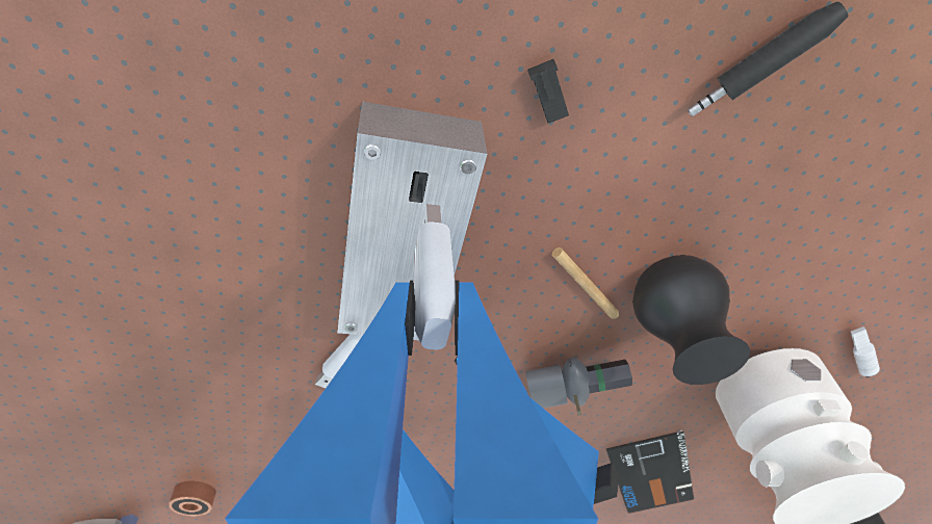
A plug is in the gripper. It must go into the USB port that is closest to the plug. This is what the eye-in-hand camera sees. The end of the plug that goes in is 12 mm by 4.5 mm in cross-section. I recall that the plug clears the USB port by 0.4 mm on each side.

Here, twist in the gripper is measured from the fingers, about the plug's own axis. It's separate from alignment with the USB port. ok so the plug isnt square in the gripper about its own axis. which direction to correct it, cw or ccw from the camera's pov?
ccw
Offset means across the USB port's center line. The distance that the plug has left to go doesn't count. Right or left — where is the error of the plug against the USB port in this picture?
Right
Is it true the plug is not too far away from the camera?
Yes
